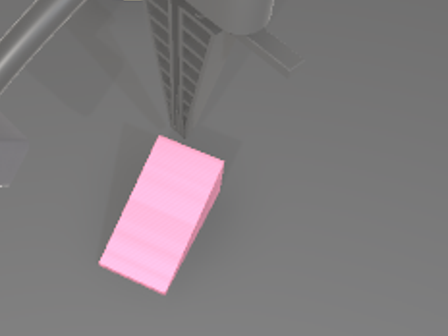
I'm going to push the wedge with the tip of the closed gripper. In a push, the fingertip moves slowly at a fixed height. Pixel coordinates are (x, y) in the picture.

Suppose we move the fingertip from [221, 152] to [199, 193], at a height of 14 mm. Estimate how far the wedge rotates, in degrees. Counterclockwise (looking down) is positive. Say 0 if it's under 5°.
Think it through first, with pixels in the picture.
In the picture, it goes mostly down.
The center of mass is at [169, 203].
The push's line passes right of the center of mass.
Pushing down, right of the center of mass, turns it clockwise.
Answer: -23
